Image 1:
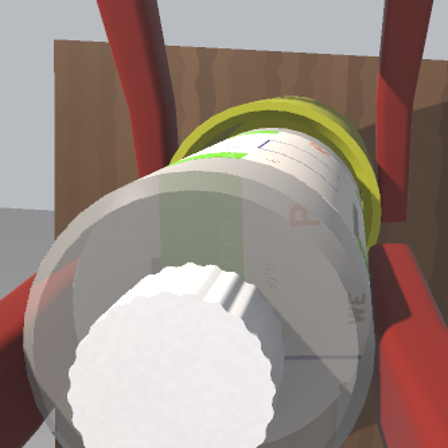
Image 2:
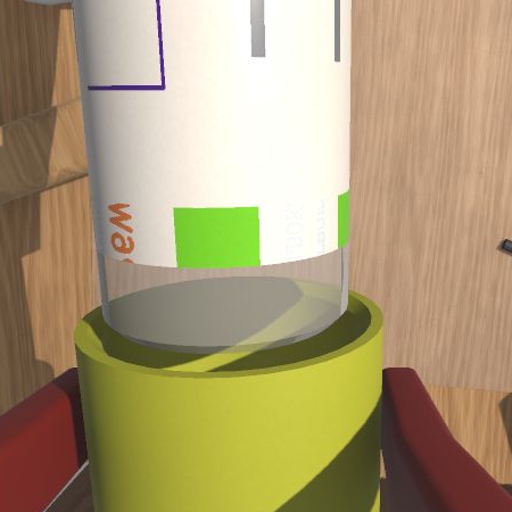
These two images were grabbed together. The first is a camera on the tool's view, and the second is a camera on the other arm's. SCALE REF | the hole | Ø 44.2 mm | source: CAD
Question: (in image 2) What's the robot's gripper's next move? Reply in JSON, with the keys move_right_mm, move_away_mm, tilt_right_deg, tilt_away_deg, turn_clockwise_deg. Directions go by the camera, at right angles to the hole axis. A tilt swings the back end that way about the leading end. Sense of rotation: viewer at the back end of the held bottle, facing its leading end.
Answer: {"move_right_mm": 0.8, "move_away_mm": -0.9, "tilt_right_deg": 0, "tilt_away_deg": 0, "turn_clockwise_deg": 0}
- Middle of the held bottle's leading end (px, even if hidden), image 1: (274, 215)
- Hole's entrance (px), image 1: (270, 212)
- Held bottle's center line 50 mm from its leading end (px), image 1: (244, 266)
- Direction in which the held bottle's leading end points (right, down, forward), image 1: [0.00, -0.09, 1.00]
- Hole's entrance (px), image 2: (233, 315)
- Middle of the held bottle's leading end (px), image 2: (229, 313)
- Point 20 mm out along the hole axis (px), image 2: (228, 202)
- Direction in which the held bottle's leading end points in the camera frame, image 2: [0.00, 0.96, 0.27]
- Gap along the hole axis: 0.3 mm
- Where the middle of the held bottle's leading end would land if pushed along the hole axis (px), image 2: (229, 314)
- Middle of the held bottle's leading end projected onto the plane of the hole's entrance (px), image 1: (274, 215)
